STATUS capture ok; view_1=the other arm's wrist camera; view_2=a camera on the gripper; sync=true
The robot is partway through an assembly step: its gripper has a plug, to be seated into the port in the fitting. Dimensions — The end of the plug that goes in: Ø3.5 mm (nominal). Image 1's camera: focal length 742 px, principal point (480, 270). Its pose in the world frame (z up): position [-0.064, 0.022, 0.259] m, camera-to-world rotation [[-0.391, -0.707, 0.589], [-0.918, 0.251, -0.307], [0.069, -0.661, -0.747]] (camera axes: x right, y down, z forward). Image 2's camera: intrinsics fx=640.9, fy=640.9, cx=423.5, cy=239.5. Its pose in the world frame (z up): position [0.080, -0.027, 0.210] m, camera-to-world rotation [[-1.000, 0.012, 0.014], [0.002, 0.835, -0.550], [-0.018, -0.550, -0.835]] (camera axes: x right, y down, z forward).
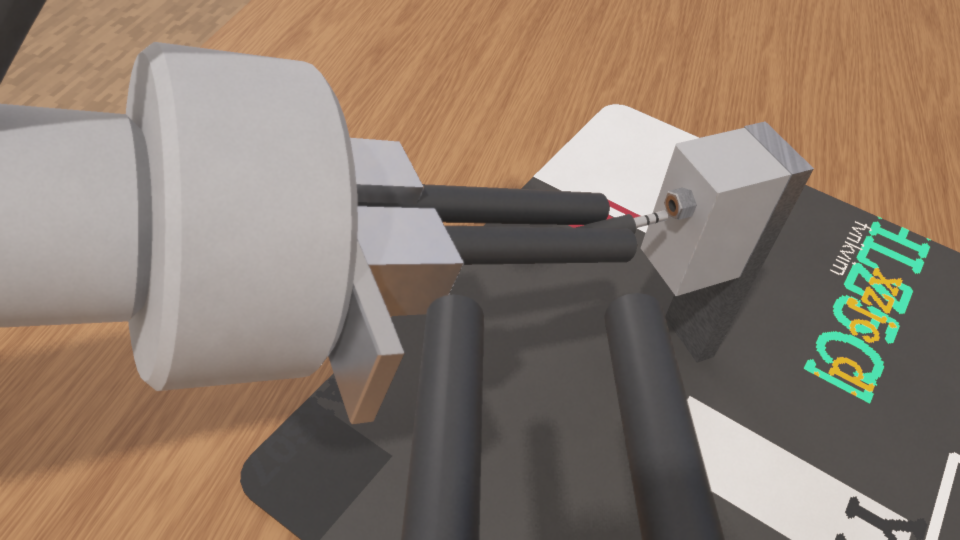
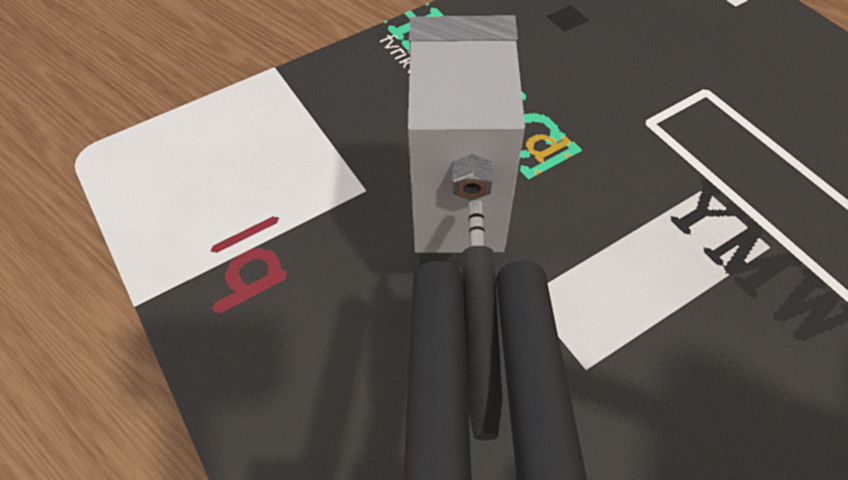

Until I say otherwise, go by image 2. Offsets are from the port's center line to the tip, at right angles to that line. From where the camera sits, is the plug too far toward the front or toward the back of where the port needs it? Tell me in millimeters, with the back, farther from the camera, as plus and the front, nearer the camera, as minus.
+2.9 mm
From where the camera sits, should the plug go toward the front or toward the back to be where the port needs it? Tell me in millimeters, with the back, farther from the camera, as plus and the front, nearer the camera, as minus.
-2.9 mm
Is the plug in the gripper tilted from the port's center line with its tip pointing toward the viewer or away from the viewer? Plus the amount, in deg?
0 degrees
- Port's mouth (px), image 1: (672, 205)
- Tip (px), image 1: (666, 215)
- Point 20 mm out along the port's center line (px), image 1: (620, 219)
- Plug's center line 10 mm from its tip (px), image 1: (640, 221)
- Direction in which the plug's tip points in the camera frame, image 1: [0.92, -0.24, 0.30]
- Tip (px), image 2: (475, 202)
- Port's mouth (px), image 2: (472, 188)
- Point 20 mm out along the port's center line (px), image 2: (475, 262)
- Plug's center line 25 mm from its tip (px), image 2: (479, 298)
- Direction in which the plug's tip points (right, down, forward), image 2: [0.01, -0.84, 0.55]
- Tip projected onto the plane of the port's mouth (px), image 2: (475, 196)
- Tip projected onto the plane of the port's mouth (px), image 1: (671, 213)
